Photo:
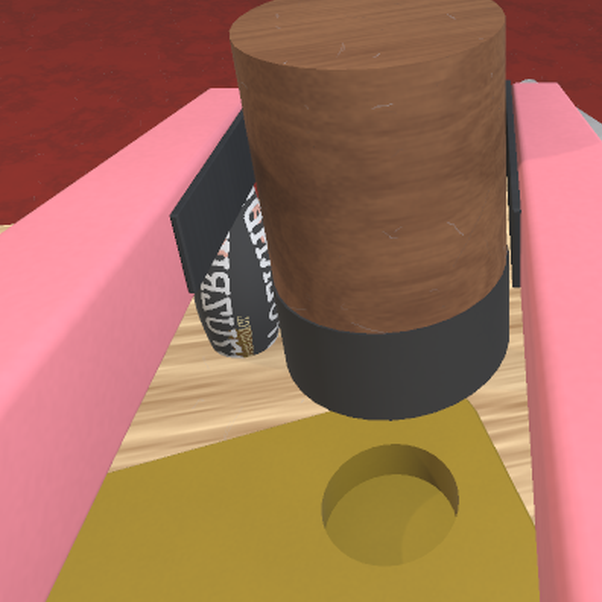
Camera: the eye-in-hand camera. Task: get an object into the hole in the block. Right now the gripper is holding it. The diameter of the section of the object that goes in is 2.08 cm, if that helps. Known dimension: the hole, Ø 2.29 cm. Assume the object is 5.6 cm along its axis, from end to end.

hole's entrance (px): (390, 500)
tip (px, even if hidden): (402, 377)
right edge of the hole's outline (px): (458, 495)
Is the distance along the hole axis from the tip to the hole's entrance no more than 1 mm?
no
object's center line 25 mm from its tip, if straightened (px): (401, 241)
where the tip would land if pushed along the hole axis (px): (403, 501)
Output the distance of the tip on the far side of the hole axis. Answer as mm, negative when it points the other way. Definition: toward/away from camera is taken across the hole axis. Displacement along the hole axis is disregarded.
-0.4
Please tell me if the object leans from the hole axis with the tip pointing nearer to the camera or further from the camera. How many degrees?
2° nearer
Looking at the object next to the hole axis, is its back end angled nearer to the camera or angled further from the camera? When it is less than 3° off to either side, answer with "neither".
neither
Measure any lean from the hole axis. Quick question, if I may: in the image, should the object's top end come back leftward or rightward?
It should come back 3° rightward.
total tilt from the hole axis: 4°
